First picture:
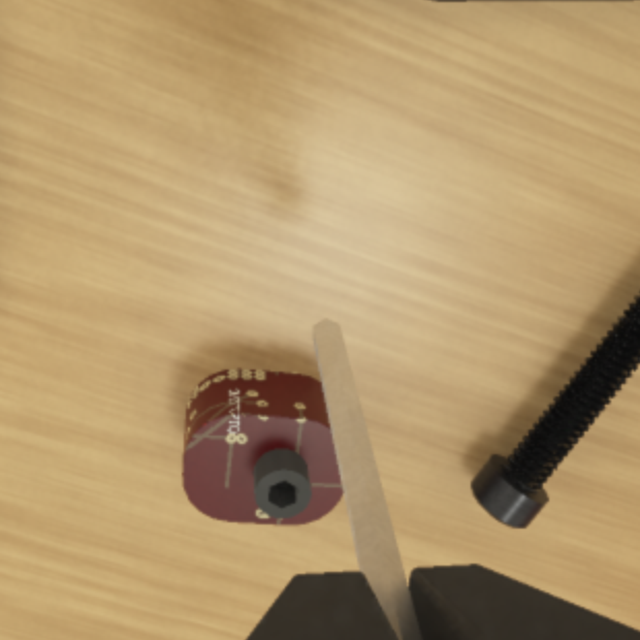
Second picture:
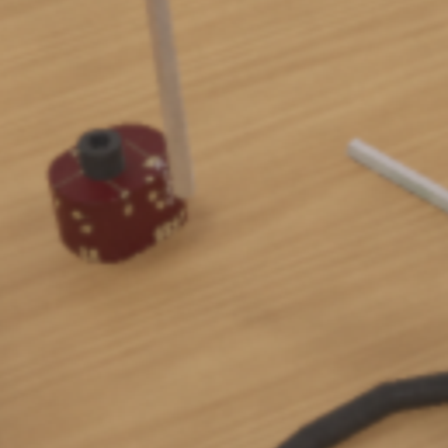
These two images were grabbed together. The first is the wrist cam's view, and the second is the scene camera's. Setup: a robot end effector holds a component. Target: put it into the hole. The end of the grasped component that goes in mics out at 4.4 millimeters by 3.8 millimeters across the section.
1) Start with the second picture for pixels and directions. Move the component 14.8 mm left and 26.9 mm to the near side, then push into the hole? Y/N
No. That move goes the wrong way. Twist the component 9° clockwise, as seen from its tail end. Move the component 14.8 mm left and 26.9 mm to the far side. Then push it straight in.
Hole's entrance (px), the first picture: [283, 494]
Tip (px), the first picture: [326, 331]
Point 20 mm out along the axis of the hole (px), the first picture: [291, 576]
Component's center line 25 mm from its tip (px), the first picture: [346, 419]
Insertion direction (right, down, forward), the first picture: [-0.06, -0.37, 0.93]
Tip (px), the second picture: [185, 192]
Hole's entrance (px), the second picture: [98, 141]
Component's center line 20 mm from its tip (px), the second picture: [172, 104]
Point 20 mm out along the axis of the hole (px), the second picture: [83, 55]
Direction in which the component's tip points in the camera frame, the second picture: [0.02, 0.67, 0.74]
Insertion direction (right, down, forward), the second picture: [0.02, 0.67, 0.74]
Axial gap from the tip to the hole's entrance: 5.0 mm
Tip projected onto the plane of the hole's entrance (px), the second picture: [188, 213]
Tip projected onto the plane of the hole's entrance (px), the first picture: [322, 316]
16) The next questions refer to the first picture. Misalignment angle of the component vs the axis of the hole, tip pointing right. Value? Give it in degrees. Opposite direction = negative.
0
